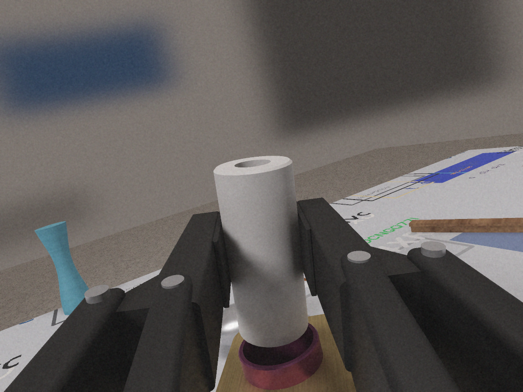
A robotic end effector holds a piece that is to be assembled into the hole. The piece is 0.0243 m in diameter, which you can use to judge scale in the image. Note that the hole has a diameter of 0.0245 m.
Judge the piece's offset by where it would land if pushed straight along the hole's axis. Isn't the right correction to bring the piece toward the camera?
Yes
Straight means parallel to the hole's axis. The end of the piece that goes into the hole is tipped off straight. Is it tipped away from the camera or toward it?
away
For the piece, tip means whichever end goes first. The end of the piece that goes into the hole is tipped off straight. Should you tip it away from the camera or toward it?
toward
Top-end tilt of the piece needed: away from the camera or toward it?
The top end needs tilting 7° away from the camera.
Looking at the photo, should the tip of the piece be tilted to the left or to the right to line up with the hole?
To the right.
